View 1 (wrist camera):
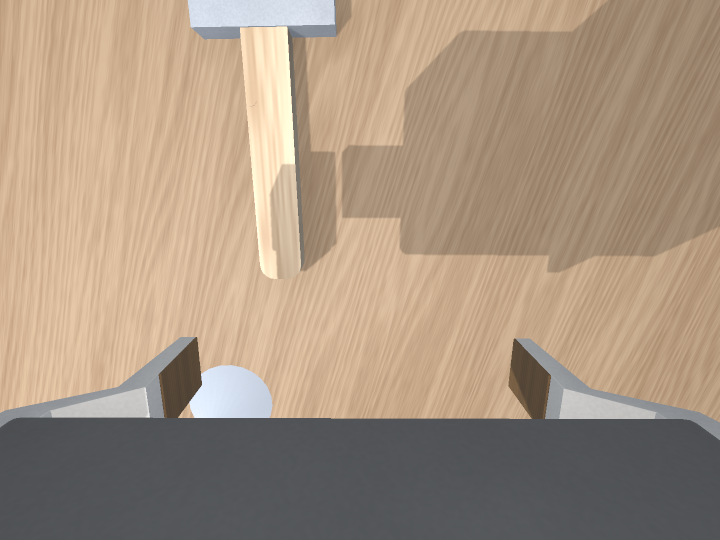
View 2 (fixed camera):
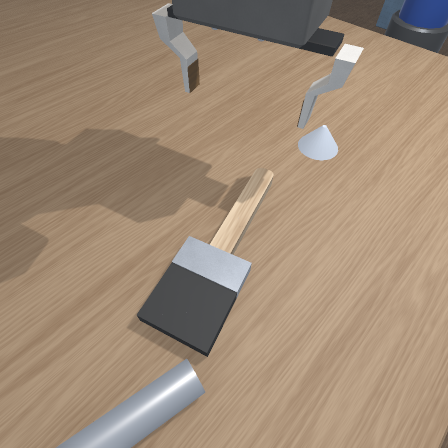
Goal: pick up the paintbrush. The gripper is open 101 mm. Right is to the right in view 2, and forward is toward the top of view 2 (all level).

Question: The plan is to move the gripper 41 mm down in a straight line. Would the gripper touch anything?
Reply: No
